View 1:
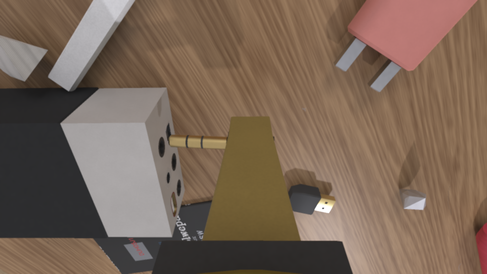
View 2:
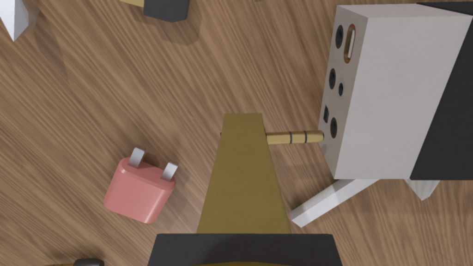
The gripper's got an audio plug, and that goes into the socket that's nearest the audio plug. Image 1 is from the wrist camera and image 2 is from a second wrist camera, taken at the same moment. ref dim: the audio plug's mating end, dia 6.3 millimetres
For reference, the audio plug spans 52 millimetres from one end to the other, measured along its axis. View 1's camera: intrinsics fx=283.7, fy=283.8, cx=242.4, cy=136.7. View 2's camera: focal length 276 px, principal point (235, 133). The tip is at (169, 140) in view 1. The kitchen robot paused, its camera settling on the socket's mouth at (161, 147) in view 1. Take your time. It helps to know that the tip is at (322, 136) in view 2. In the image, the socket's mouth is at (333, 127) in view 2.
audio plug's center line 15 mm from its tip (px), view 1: (199, 142)
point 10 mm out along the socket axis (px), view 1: (181, 147)
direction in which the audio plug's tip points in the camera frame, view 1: [-0.99, -0.04, 0.10]
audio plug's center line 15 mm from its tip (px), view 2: (293, 137)
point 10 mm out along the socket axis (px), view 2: (313, 128)
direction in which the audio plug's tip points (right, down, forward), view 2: [1.00, -0.05, 0.05]
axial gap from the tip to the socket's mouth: 5 mm
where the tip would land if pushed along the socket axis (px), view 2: (332, 136)
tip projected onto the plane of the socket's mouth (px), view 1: (159, 140)
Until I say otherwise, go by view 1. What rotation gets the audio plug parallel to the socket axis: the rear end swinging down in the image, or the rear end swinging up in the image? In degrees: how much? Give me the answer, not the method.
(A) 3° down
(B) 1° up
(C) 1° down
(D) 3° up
D
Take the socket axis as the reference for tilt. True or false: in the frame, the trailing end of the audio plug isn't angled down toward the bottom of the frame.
False
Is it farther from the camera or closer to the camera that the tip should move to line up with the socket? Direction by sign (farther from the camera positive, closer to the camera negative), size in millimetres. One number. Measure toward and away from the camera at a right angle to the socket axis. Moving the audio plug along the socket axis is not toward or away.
3
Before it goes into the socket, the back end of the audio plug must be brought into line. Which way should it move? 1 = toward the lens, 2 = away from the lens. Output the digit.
2
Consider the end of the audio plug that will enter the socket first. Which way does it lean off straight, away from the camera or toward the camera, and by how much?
Away from the camera, 4°
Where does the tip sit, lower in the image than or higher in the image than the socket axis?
higher
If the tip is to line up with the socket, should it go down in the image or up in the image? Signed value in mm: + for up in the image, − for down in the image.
-3
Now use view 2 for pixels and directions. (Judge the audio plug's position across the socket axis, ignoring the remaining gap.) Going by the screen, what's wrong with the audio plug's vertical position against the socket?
It's low
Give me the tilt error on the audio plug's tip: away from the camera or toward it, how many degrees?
Away from the camera, 4°
